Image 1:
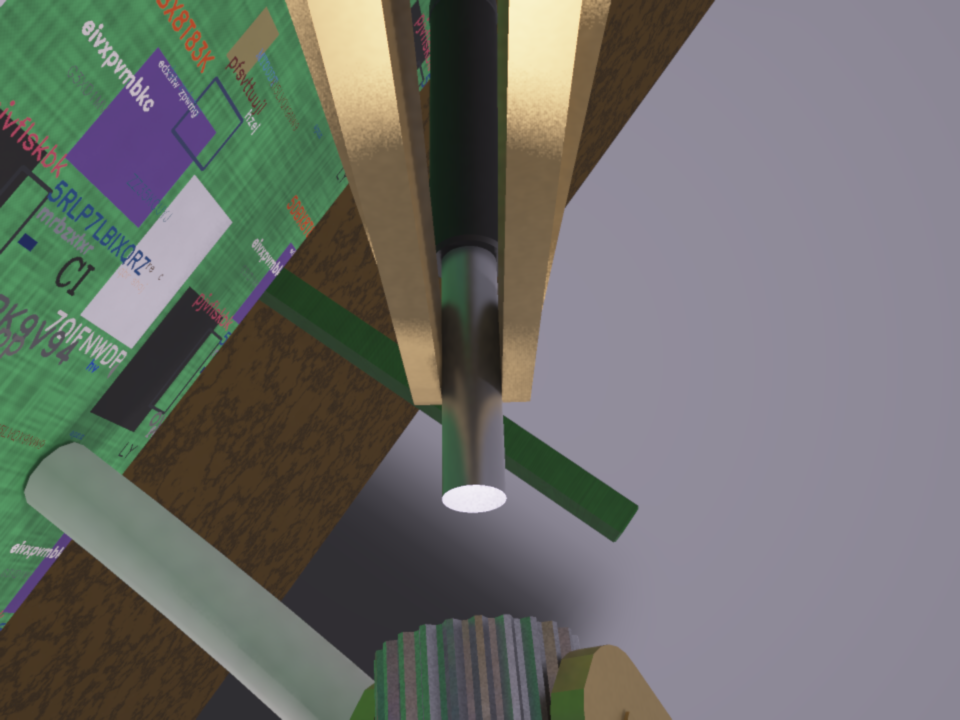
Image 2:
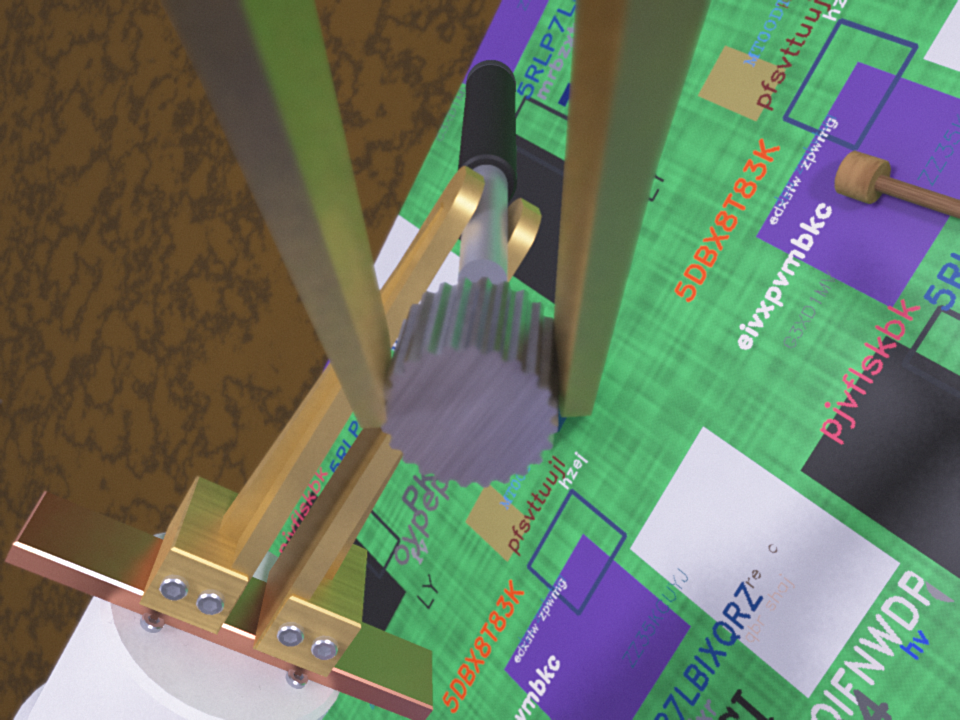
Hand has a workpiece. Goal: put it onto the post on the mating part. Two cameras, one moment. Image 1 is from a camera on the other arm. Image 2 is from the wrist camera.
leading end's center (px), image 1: (477, 653)
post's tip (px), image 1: (474, 499)
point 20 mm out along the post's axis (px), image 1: (477, 654)
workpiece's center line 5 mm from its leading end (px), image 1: (480, 695)
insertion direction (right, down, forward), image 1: [-0.02, -0.84, 0.54]
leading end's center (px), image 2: (480, 347)
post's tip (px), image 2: (482, 281)
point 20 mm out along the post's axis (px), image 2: (479, 347)
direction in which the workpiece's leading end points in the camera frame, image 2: [0.09, -0.57, 0.82]
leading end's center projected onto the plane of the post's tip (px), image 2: (482, 281)
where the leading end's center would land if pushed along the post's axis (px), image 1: (473, 499)
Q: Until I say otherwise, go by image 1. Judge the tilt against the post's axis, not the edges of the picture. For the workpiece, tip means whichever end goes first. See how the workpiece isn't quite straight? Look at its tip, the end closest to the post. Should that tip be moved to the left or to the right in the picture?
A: Right
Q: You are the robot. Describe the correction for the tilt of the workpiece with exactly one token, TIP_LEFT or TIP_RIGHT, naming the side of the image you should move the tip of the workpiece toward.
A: TIP_RIGHT
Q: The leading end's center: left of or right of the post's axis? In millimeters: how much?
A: left, 0.1 mm
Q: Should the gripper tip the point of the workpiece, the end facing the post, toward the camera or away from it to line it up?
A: Toward the camera
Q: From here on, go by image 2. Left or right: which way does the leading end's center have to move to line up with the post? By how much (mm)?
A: left, 0.1 mm
